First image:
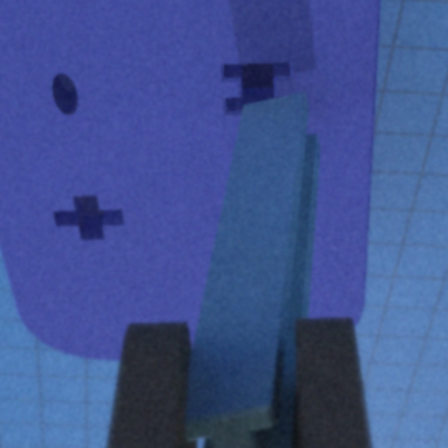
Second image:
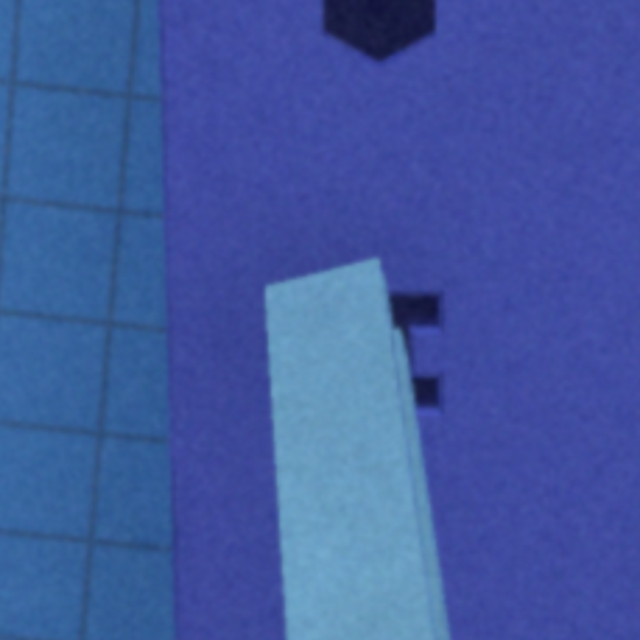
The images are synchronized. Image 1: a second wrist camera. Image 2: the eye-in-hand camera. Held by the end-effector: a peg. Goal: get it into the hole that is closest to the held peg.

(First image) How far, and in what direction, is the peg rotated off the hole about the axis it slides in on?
15 degrees counterclockwise

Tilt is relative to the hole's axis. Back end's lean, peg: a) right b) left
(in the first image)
b

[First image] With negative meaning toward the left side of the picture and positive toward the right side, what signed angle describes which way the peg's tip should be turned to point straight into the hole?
-4°

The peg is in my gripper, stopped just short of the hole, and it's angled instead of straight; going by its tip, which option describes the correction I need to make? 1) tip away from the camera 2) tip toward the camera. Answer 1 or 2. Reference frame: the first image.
2

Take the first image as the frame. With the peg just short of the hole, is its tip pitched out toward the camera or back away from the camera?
Back away from the camera

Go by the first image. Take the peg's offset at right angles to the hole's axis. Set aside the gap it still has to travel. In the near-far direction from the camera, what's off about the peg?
It's too far from the camera.

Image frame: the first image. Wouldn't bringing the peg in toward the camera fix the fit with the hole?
Yes

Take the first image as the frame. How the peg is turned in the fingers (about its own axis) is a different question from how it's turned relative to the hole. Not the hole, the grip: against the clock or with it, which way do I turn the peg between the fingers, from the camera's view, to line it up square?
with

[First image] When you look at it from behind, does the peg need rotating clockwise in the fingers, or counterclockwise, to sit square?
clockwise

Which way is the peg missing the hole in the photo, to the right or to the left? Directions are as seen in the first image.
It's missing it to the right.

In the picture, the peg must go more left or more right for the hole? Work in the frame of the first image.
More left
